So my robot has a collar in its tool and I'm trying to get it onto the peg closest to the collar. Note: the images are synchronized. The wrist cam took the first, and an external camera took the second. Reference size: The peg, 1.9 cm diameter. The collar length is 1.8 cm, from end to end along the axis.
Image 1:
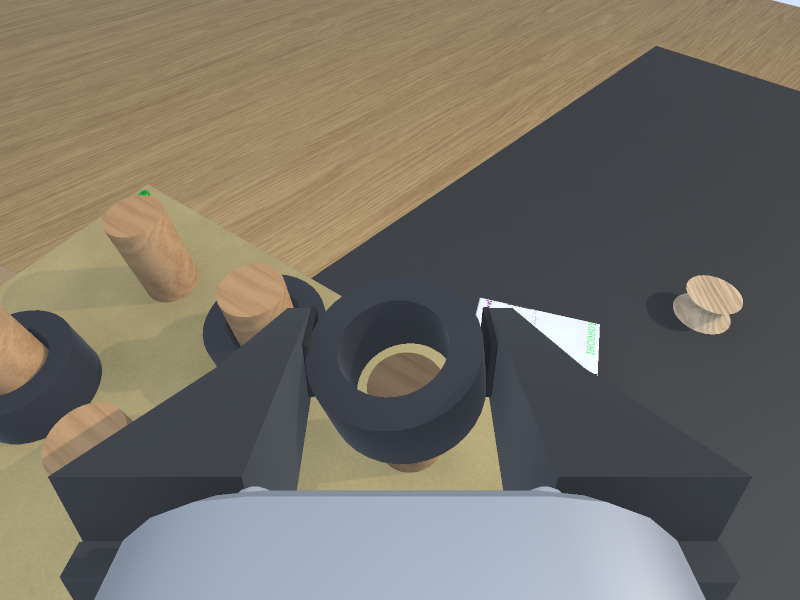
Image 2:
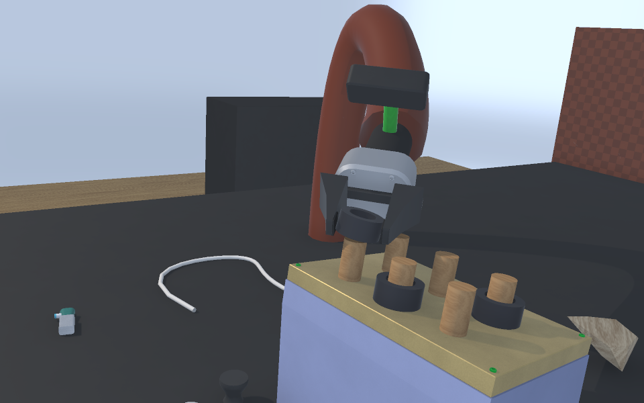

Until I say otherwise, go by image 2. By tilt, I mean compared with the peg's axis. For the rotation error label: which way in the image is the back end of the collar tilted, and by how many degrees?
Right, 7°

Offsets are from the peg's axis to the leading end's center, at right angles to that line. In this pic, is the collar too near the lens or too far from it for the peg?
Too far

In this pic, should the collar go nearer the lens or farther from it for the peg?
Nearer
